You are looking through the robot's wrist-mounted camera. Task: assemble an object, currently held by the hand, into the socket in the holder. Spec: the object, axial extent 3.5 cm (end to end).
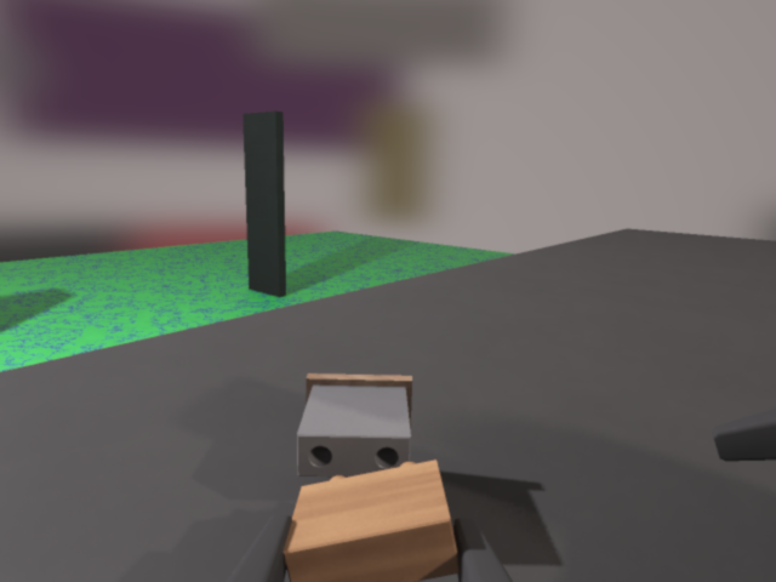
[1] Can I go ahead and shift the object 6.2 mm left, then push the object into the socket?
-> Not yet. Swing the object's back end 6 degrees away from the camera, pivoting on its leading end. Roll it 13 degrees clockwise, as seen from its back end. Then make that move, and slide it straight in.
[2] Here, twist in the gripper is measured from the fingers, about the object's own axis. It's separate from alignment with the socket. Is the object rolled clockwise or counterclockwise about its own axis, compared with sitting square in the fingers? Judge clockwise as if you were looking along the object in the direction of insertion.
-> Counterclockwise
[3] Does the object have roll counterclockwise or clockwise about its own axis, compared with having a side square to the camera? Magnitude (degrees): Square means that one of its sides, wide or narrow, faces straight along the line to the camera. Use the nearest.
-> 13 degrees counterclockwise
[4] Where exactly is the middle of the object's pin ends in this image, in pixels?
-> (374, 478)
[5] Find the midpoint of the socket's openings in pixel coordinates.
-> (353, 457)
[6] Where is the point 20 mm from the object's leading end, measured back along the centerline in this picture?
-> (373, 520)
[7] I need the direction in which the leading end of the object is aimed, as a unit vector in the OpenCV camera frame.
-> [-0.02, -0.13, 0.99]
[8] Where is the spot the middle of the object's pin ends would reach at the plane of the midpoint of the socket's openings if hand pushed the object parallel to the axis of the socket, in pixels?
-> (374, 457)
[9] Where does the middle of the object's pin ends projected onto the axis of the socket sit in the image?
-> (351, 477)
